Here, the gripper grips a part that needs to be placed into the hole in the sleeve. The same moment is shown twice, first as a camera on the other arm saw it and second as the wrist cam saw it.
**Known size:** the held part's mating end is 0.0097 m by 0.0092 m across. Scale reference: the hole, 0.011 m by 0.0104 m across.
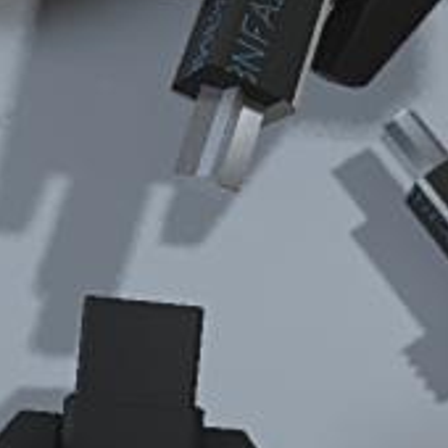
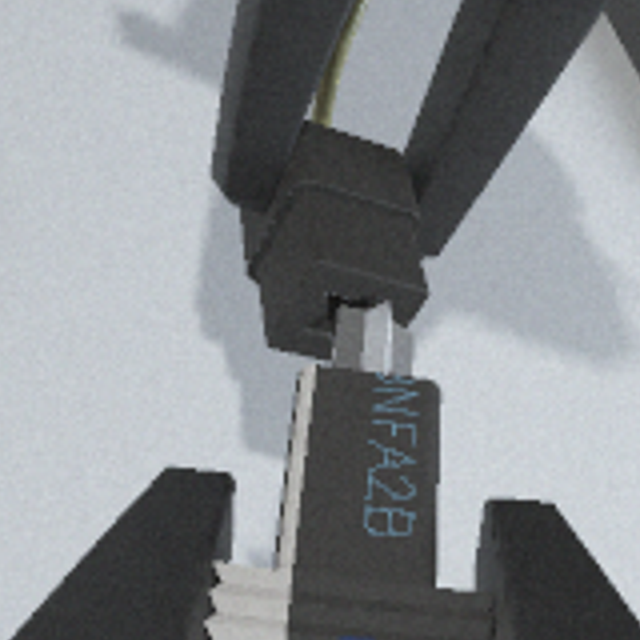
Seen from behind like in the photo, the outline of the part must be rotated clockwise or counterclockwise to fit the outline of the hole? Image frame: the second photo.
clockwise
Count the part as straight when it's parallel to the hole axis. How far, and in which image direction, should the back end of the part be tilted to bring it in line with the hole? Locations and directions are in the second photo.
12° to the right
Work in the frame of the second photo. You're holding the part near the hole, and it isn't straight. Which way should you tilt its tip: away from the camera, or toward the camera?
toward
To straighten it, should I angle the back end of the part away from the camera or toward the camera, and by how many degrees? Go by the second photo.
Away from the camera, 2 degrees
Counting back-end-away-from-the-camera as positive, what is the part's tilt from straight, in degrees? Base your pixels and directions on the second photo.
-2 degrees
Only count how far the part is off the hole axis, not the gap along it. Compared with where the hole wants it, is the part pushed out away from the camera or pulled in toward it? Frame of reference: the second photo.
Pulled in
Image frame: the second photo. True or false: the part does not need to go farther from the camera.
False
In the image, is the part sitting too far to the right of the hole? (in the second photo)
Yes
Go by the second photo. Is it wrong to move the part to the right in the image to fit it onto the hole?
Yes
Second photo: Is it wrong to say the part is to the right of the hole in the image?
No
